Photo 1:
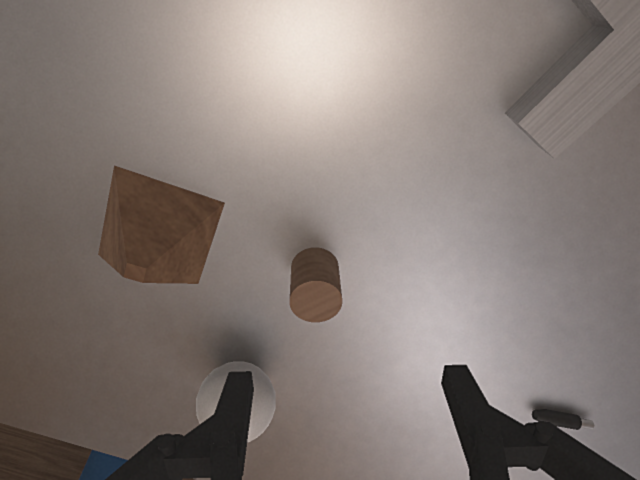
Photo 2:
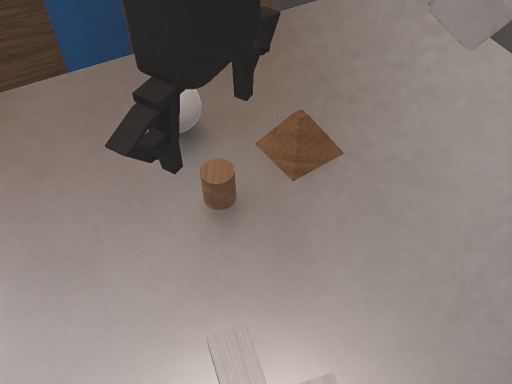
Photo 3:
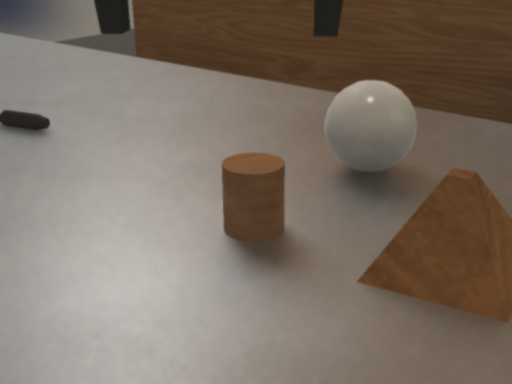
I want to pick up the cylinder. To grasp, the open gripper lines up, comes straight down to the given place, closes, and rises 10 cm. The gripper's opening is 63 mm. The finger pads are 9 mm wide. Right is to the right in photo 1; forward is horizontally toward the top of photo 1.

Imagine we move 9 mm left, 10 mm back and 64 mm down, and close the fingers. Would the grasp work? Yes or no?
Yes

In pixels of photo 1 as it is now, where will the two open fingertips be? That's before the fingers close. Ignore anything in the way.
(249, 287) and (384, 283)

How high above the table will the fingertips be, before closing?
10 mm
